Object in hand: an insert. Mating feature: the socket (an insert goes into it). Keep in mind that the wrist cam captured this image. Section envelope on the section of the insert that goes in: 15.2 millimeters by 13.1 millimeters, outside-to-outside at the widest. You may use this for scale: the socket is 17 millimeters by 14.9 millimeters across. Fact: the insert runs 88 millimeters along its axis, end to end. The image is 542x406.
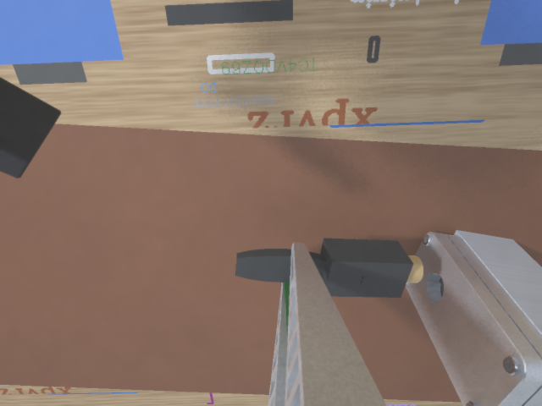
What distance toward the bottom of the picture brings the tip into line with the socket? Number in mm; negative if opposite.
7.7
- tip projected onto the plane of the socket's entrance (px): (450, 274)
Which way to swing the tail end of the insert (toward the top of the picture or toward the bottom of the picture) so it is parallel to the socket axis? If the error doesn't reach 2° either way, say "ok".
up
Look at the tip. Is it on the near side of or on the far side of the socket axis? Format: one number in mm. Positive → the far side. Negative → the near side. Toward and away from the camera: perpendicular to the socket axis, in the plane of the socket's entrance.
-11.7
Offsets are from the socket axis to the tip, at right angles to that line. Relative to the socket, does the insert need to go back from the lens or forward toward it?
Back from the lens, 11.7 mm.
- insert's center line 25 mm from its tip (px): (367, 267)
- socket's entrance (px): (434, 287)
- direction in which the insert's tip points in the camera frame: [0.99, 0.05, 0.11]
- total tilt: 7°
